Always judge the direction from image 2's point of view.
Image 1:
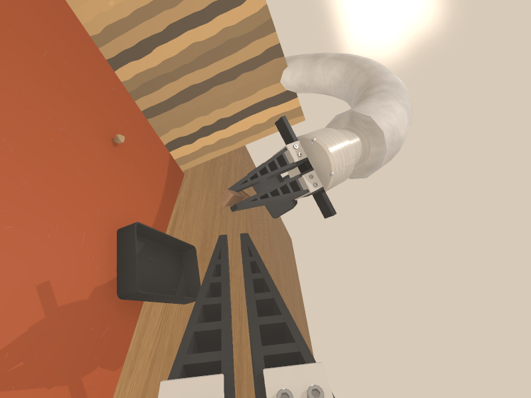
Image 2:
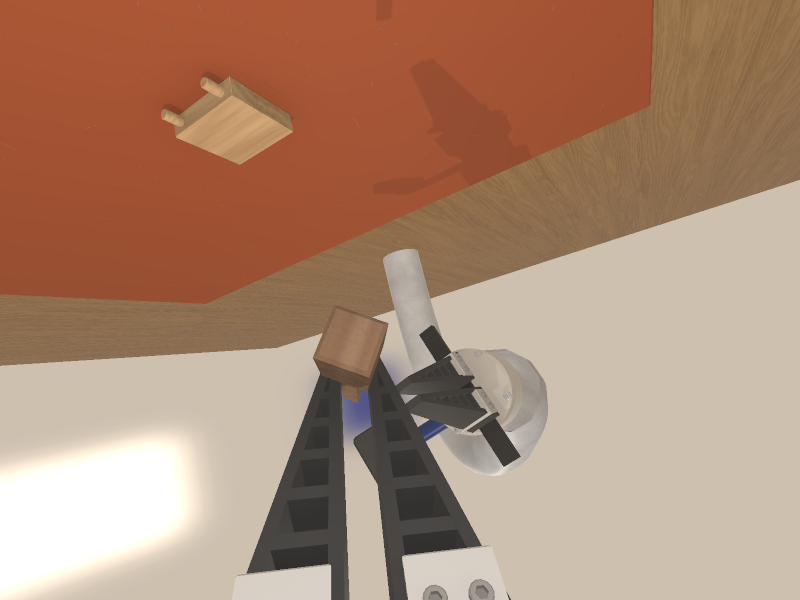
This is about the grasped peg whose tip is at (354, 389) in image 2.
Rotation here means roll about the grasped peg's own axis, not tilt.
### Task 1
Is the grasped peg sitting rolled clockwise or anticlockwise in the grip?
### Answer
Clockwise
